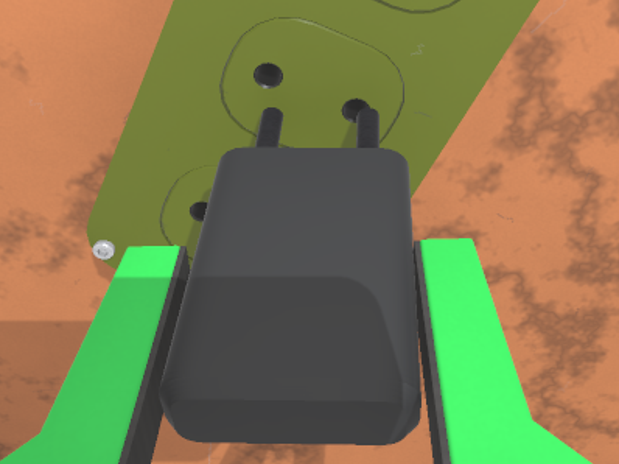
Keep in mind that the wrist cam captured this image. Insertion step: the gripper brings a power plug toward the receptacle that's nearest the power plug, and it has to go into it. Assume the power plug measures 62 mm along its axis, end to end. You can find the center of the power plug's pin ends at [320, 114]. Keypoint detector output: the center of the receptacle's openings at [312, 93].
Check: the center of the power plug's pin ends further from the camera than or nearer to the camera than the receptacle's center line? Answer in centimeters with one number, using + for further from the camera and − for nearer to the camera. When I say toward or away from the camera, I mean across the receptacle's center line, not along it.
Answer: 0.36

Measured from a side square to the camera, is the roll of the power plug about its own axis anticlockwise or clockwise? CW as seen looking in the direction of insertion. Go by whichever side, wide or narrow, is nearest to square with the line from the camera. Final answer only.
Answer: Anticlockwise

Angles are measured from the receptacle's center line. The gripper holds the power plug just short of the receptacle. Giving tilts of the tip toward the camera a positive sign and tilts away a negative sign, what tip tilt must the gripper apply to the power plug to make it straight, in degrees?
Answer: -7.3°

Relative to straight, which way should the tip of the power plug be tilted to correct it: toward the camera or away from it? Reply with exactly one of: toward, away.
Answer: away

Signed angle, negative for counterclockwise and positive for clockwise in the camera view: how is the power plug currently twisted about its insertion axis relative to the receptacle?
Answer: -26.5°

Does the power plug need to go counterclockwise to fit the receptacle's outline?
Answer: No

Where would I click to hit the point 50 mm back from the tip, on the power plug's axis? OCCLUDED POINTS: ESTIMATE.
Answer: [297, 339]

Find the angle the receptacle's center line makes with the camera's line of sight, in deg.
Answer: 30.7°

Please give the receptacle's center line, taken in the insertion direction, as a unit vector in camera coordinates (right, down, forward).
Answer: [-0.02, -0.48, 0.88]

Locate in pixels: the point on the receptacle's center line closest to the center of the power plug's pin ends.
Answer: [312, 98]

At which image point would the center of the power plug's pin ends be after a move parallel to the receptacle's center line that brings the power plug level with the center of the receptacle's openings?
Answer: [320, 109]
